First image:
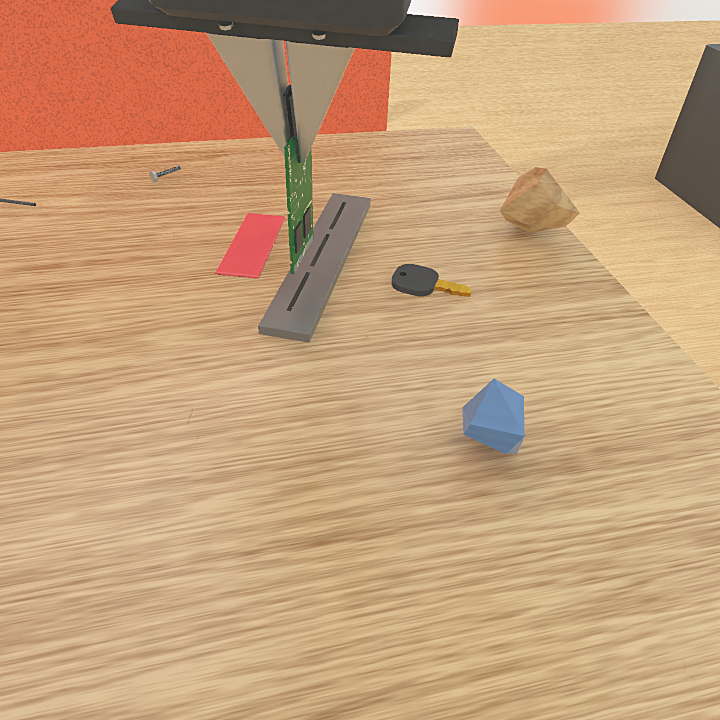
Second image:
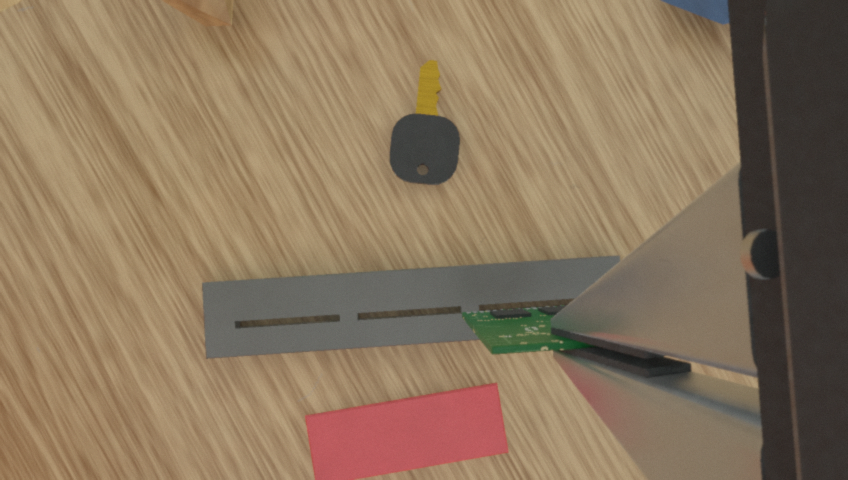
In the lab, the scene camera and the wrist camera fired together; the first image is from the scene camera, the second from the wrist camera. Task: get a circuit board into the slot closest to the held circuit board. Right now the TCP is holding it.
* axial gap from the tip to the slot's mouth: 16.0 mm
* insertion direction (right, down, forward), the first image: [-0.03, 0.74, 0.67]
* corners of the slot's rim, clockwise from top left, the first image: [306, 271], [310, 272], [290, 311], [286, 310]
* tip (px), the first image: [302, 256]
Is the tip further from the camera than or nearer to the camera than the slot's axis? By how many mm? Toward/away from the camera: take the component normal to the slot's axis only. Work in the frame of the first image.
further, 7.2 mm
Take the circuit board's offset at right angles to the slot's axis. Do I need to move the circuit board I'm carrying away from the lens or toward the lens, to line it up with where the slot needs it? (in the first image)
I need to move it toward the lens.
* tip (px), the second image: [516, 311]
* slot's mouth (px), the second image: [530, 305]
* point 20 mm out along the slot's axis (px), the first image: [297, 257]
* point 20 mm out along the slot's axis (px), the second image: [544, 311]
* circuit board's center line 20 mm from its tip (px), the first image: [301, 220]
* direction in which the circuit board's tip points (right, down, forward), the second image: [-0.02, 0.03, 1.00]
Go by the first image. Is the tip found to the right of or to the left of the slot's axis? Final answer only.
right
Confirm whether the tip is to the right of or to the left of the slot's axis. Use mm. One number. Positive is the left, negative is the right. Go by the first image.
-2.5
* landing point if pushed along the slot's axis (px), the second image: [507, 306]
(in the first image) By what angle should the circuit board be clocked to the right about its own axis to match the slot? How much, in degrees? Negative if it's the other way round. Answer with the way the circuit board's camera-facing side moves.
0
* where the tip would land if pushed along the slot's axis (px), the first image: [303, 282]
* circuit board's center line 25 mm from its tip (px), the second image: [535, 321]
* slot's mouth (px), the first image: [298, 290]
